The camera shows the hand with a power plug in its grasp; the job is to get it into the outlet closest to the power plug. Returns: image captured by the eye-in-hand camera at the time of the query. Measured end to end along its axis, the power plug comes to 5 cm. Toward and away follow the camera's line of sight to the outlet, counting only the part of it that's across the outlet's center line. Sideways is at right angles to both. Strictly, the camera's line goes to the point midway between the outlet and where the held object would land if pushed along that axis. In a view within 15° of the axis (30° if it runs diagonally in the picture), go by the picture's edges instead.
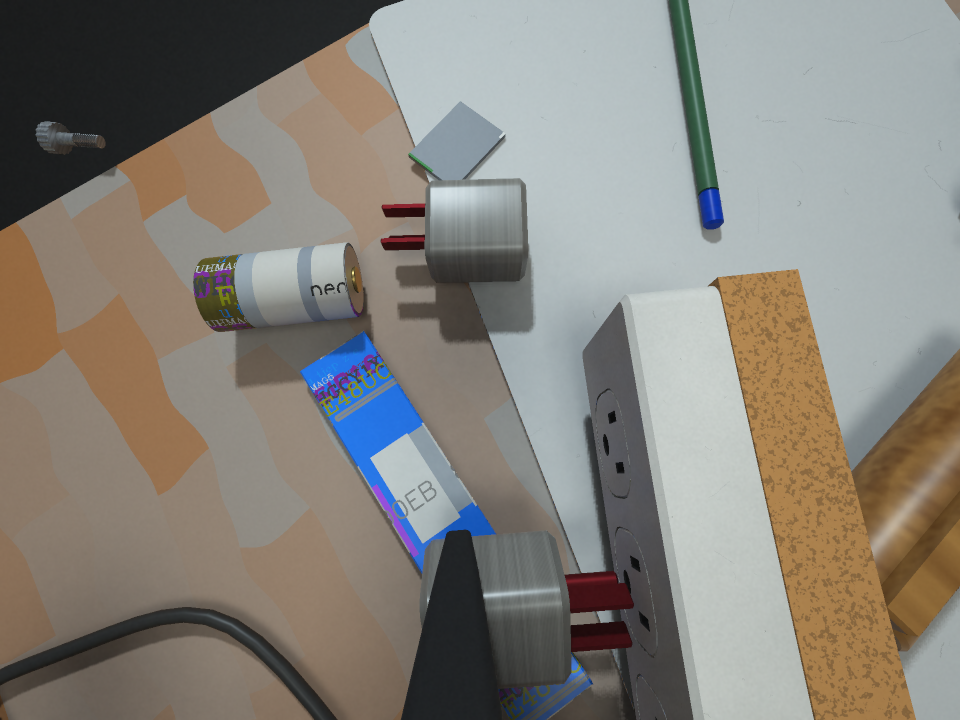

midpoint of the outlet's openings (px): (633, 587)
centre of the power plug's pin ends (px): (623, 598)
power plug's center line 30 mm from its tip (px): (505, 607)
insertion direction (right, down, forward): [0.99, -0.10, -0.01]
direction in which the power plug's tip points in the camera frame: [1.00, -0.09, -0.01]
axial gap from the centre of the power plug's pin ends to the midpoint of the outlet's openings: 2 mm
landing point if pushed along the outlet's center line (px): (630, 597)
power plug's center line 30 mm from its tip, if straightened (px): (506, 609)

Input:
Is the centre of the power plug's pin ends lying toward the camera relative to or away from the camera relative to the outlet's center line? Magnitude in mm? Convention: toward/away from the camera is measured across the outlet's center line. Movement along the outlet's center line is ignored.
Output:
away, 5 mm

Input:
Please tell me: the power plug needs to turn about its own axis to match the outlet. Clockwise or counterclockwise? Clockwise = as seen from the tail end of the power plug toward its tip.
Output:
counterclockwise

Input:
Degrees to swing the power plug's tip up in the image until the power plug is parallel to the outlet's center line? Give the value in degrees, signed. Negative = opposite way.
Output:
1

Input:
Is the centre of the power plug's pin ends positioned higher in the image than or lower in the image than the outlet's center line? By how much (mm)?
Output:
lower, 2 mm
